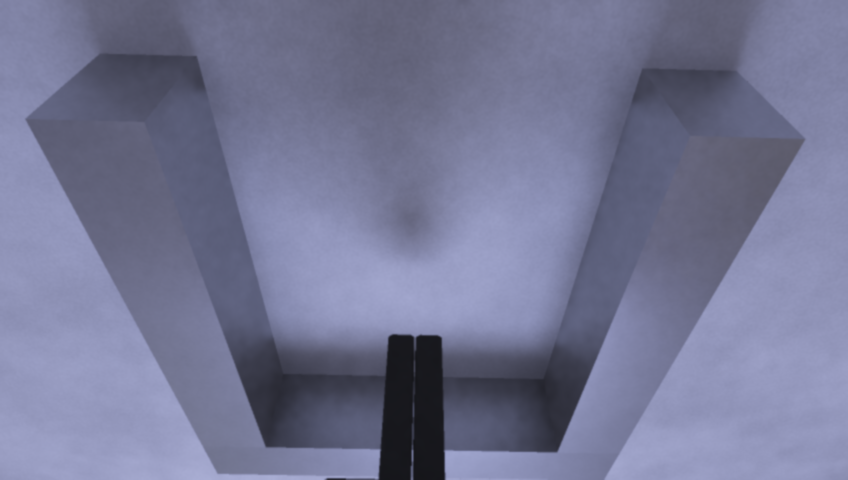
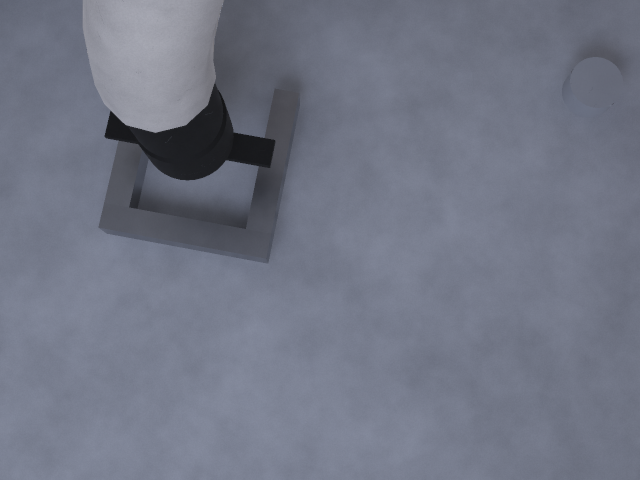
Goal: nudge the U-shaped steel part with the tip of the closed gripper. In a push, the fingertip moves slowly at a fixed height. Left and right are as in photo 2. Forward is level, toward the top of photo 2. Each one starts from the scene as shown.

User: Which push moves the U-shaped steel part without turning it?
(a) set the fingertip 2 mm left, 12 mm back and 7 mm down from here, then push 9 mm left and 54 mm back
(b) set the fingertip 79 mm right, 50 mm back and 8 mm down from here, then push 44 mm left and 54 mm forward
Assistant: (a)
